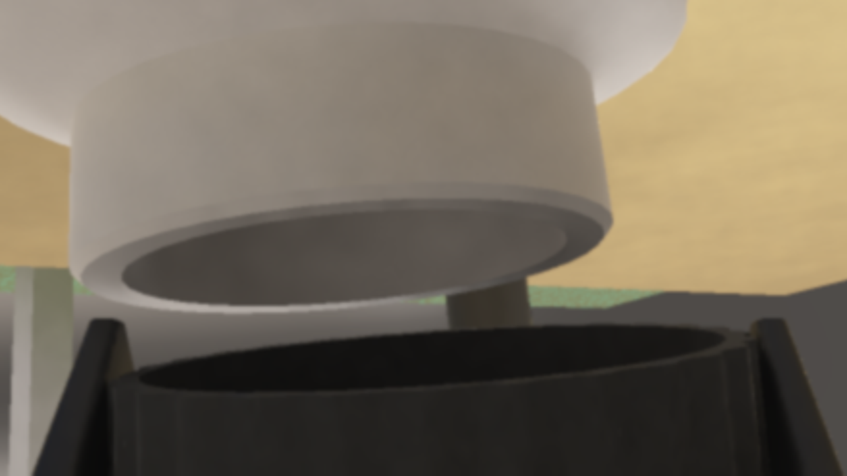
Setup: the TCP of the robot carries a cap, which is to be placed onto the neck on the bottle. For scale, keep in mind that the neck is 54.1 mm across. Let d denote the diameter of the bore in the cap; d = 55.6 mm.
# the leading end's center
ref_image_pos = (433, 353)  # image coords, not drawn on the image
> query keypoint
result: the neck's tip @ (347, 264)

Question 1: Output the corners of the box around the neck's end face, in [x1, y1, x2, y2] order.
[80, 198, 603, 312]

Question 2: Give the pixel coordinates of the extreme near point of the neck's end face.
(334, 203)

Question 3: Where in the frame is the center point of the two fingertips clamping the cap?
(437, 360)

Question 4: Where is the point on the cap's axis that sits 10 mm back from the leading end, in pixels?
(439, 462)

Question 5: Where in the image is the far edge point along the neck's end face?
(356, 307)

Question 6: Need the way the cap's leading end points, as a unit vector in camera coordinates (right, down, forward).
[-0.07, -0.98, 0.20]

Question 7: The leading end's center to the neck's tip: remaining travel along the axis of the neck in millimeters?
9.7 mm

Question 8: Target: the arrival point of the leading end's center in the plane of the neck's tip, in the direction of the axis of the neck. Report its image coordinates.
(423, 252)

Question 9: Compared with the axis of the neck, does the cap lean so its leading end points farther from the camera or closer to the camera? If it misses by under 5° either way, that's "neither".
closer

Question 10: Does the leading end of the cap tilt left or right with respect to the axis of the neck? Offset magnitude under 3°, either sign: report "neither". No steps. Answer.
neither

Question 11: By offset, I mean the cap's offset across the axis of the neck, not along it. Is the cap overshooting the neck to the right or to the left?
right

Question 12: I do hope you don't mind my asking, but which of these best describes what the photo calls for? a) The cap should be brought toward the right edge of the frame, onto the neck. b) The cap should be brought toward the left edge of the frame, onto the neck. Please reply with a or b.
b

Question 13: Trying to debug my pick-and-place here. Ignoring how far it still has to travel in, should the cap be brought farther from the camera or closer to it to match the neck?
Farther

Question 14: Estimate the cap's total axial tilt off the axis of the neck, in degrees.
12°
